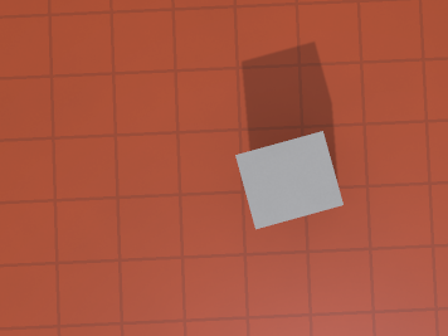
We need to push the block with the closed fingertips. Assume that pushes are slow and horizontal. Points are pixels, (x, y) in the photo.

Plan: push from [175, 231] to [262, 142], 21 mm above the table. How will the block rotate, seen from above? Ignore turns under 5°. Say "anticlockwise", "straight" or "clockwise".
clockwise
